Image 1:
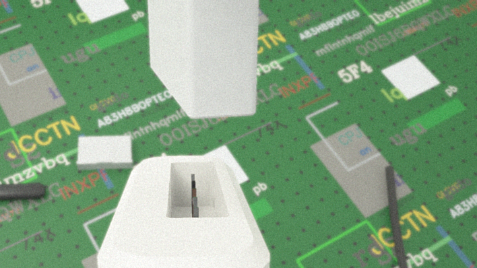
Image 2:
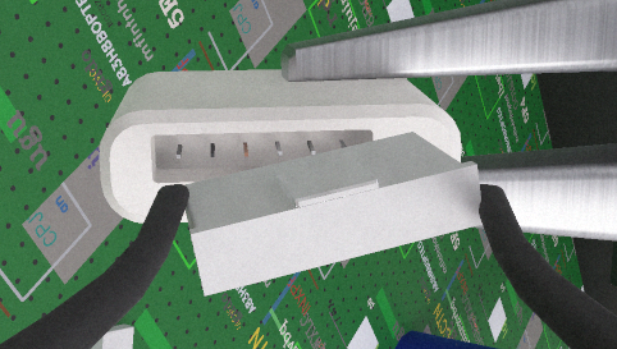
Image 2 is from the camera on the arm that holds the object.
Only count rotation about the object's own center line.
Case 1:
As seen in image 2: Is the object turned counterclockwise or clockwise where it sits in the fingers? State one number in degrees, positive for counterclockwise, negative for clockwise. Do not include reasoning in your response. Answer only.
10
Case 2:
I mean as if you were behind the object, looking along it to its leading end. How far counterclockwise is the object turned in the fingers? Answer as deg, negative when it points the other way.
10
